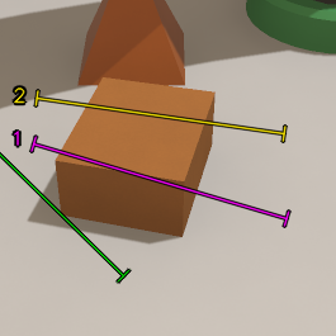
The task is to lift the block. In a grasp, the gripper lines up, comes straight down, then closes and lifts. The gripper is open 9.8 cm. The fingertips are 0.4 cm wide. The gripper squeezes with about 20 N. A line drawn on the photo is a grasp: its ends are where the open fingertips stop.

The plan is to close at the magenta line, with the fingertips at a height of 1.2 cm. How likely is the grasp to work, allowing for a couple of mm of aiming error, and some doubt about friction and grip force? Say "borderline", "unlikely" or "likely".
likely
